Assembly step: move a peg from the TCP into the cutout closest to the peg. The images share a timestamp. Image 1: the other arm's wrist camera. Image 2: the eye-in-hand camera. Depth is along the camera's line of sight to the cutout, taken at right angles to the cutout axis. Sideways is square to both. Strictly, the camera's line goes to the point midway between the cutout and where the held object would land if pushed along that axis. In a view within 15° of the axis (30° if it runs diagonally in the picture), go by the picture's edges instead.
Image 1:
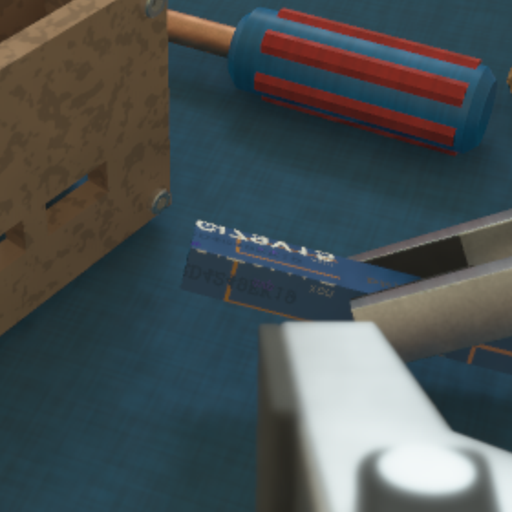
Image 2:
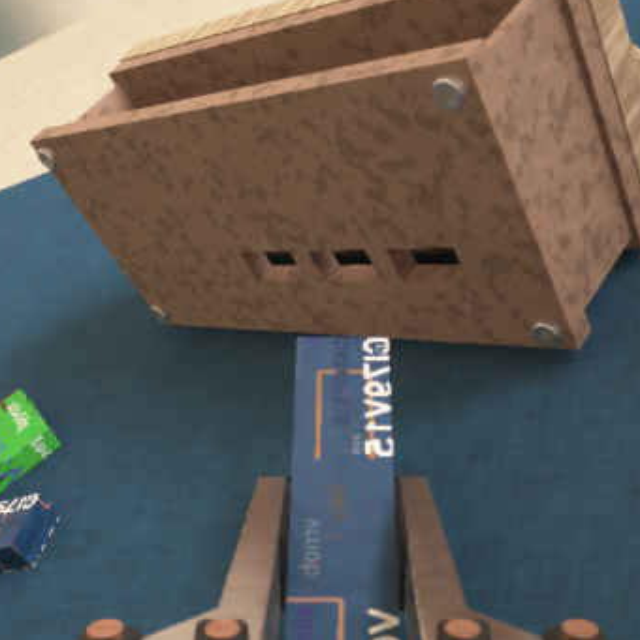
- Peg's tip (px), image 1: (188, 253)
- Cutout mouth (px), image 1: (77, 197)
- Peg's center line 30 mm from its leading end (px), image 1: (326, 289)
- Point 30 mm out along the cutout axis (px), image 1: (177, 259)
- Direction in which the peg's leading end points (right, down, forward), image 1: [-0.97, -0.25, 0.02]
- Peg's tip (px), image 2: (342, 352)
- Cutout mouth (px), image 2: (427, 265)
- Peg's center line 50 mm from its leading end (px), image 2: (342, 558)
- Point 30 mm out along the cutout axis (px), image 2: (357, 355)
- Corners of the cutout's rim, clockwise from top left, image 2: (386, 249), (453, 247), (469, 282), (403, 282)
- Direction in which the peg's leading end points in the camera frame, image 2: [0.00, -0.81, 0.59]
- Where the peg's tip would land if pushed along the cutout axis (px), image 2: (421, 252)
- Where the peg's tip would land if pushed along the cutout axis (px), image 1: (77, 185)
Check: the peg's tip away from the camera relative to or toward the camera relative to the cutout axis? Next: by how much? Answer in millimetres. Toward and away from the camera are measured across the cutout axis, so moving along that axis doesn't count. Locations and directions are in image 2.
Toward, 2 mm
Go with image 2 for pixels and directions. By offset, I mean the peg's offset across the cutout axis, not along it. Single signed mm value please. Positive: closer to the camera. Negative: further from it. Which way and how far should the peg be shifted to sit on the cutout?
-2
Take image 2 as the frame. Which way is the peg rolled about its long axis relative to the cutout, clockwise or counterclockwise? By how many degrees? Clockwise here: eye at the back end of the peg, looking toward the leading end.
Clockwise, 29°
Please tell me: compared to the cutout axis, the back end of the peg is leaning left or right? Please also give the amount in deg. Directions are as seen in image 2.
Right, 27°
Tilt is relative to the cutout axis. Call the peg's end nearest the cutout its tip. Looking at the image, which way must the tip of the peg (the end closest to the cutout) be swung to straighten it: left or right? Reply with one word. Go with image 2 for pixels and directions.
right
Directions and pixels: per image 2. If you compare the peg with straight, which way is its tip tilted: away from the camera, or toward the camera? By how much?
Away from the camera, 19 degrees
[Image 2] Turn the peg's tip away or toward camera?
toward
